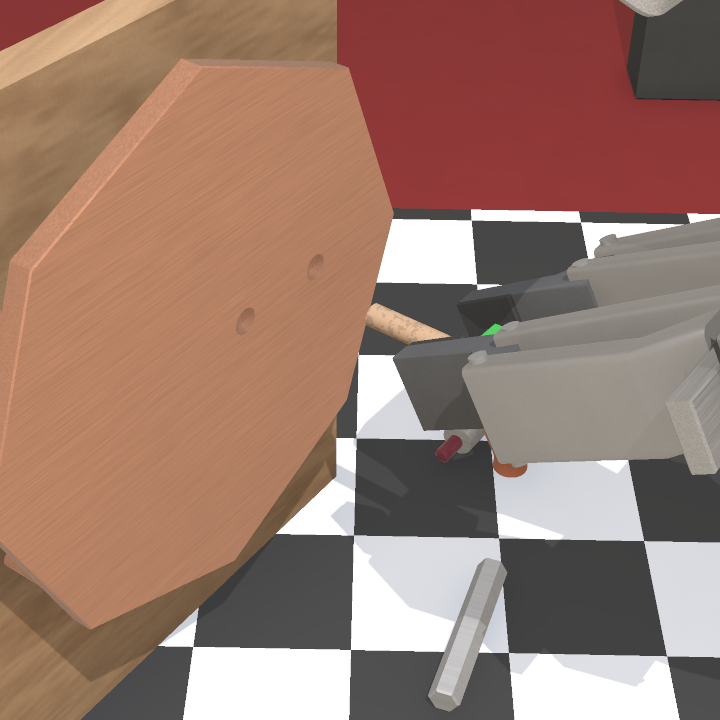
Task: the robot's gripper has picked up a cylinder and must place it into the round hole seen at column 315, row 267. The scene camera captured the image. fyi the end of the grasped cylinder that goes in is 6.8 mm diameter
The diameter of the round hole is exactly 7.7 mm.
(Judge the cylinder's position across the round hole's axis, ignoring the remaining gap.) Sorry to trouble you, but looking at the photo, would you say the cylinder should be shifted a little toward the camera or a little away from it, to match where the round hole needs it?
toward

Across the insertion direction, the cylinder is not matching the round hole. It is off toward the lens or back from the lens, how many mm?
Back from the lens, 11 mm.

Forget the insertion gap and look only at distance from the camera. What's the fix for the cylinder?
Move it toward the camera.

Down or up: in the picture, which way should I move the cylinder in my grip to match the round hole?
up

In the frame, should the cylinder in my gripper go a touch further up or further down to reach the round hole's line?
up
